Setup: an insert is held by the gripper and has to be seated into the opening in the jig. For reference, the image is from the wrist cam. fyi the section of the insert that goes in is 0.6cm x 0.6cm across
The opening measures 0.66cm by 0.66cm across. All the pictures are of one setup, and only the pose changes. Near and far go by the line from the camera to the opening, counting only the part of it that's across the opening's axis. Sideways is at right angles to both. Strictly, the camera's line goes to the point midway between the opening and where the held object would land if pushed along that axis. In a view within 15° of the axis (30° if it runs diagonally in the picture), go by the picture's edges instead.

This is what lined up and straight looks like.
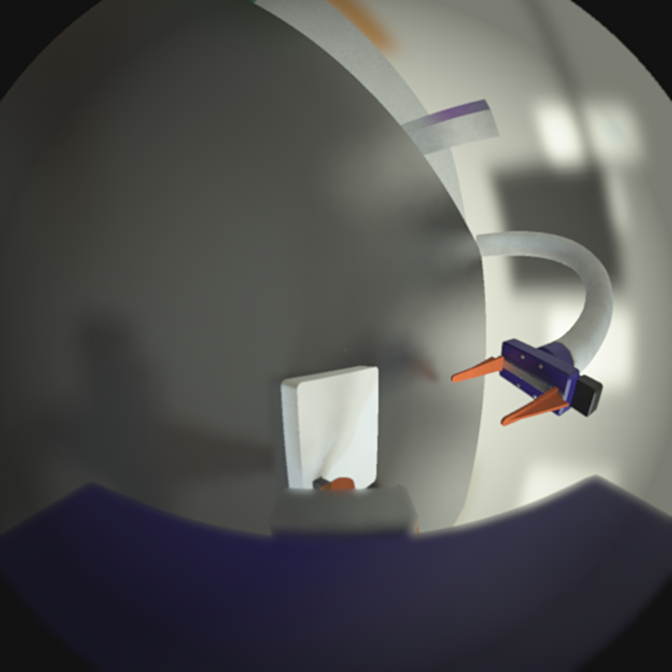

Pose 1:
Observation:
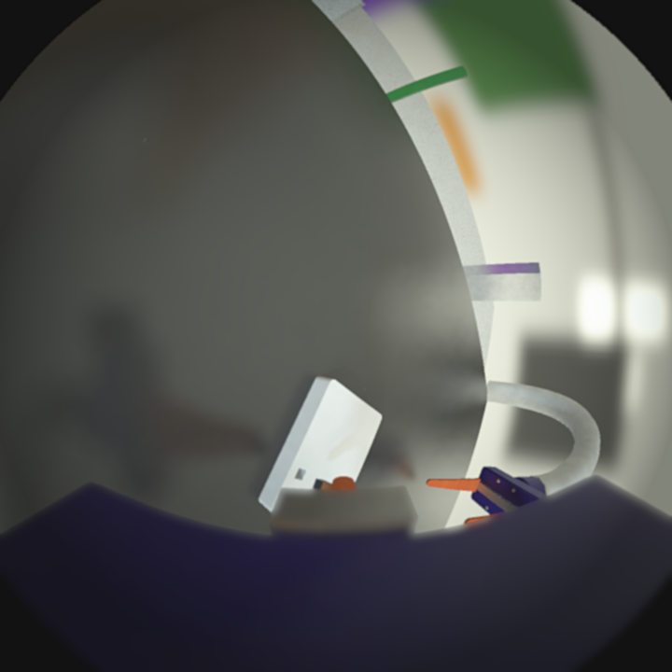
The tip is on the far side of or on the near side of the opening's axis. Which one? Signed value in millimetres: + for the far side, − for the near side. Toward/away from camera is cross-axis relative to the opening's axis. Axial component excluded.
+1.8
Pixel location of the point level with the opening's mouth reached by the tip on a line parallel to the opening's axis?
(303, 474)

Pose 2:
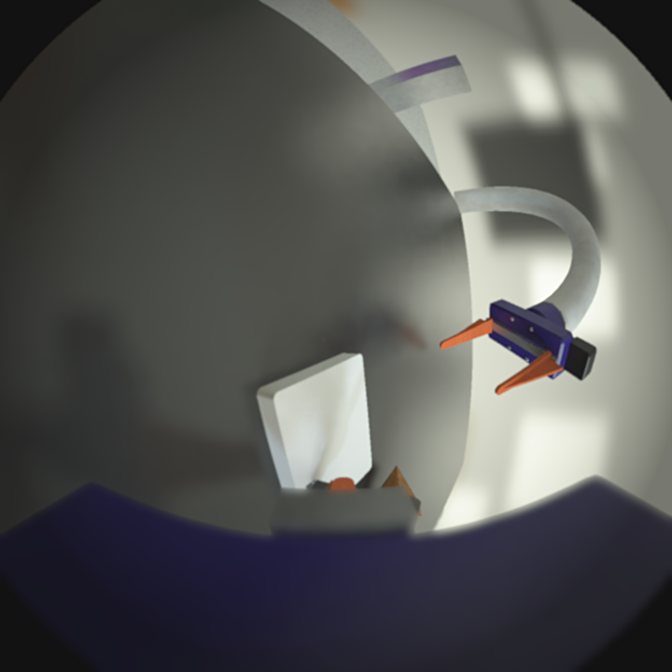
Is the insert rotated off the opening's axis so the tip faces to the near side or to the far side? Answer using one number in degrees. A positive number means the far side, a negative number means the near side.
-13
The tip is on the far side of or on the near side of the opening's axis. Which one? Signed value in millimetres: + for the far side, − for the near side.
+0.8
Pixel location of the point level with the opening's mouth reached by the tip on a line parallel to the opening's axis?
(313, 486)

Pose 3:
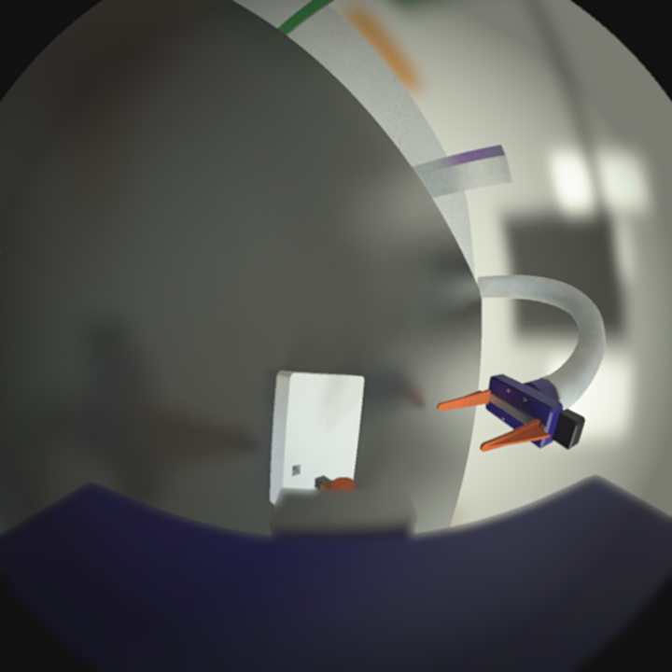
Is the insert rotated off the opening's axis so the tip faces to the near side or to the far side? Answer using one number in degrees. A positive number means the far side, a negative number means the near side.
+2
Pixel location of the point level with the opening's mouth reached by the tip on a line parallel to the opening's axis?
(296, 469)

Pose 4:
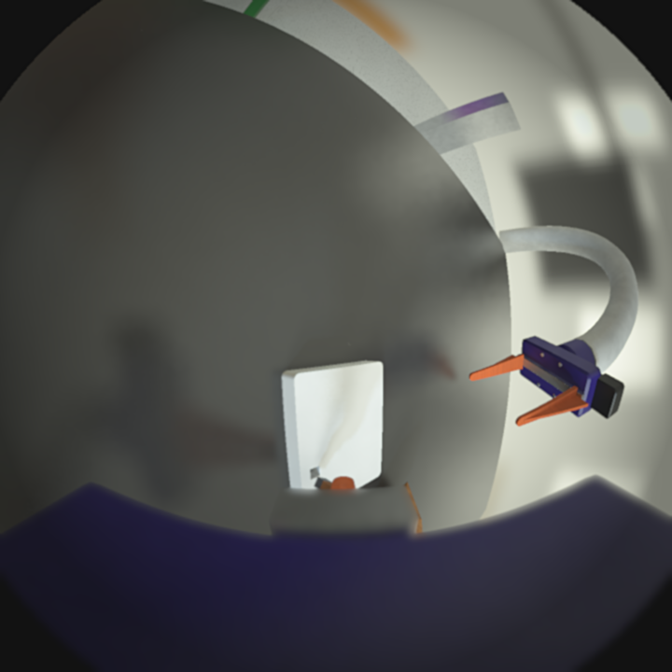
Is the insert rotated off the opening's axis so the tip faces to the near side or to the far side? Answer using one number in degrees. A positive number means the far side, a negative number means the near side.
+1
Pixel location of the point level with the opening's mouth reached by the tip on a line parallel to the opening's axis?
(313, 478)

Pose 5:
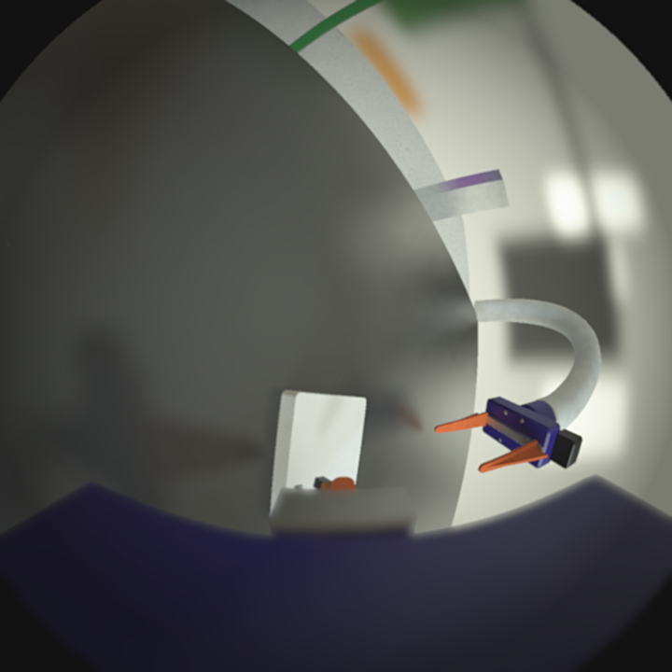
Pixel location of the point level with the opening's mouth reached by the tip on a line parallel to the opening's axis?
(300, 473)
